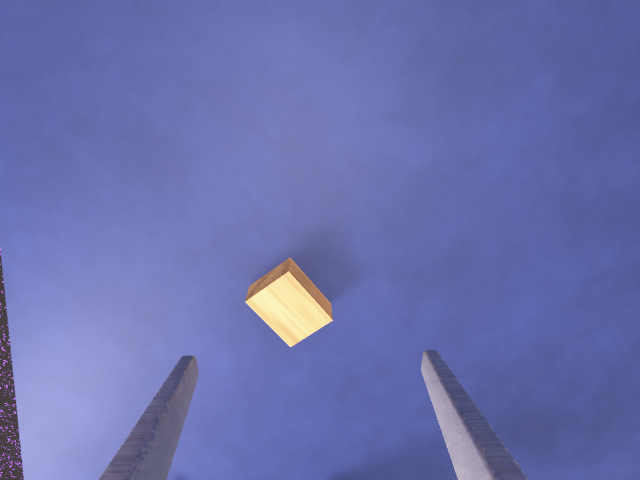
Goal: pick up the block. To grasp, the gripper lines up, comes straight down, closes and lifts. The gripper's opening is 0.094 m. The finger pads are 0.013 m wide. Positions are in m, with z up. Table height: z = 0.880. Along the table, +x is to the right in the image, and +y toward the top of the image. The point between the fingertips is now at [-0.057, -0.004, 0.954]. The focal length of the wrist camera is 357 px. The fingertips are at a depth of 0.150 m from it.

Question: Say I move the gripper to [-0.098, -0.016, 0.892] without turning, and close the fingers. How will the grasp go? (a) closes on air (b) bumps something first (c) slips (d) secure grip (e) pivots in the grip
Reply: b

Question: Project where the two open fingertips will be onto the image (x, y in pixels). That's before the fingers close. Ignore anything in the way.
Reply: [159, 307] and [319, 304]

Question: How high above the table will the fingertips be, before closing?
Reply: 0.012 m
